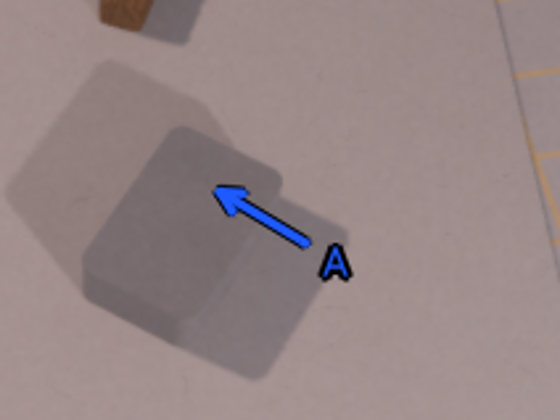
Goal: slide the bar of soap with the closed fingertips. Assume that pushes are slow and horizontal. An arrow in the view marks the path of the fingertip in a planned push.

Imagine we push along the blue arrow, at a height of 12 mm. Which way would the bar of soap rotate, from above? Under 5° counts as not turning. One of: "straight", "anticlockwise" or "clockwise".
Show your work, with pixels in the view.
The push goes from (305, 243) to (219, 191).
In the view, it goes mostly left.
The center of mass is at (182, 235).
The push's line passes above the center of mass.
Pushing left, above the center of mass, turns it counterclockwise.
Answer: anticlockwise
